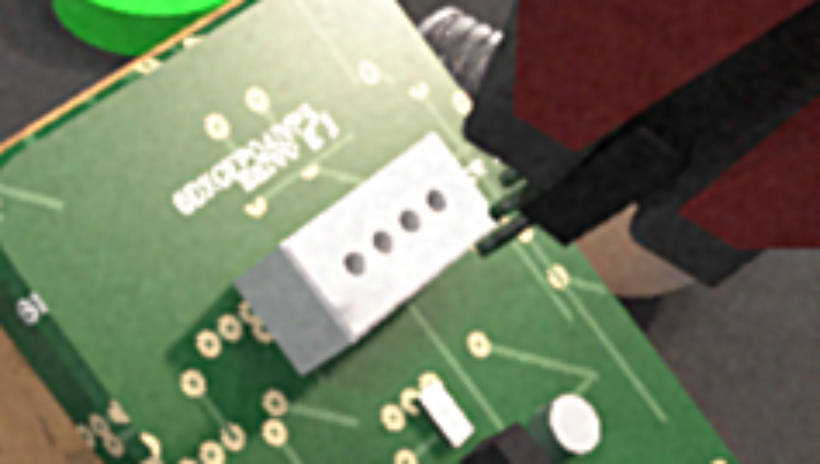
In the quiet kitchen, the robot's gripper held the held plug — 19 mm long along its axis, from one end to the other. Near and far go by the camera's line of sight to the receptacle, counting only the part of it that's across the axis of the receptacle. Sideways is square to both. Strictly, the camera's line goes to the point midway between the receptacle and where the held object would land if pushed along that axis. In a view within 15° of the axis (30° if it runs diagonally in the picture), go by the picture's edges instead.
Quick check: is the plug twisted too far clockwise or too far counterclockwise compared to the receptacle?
counterclockwise

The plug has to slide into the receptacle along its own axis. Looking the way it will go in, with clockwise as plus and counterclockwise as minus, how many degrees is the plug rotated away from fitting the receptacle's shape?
-23°

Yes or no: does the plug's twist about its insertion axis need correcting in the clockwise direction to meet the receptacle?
Yes

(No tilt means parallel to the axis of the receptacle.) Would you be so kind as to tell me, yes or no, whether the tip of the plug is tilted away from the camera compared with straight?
No

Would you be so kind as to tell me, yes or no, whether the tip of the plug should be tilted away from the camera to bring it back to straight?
Yes

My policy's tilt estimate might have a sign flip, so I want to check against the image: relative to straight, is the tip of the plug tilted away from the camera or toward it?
The tip is tilted toward the camera.

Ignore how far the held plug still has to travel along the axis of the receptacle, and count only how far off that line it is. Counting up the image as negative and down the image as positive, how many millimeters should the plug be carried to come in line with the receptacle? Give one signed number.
-2.3 mm
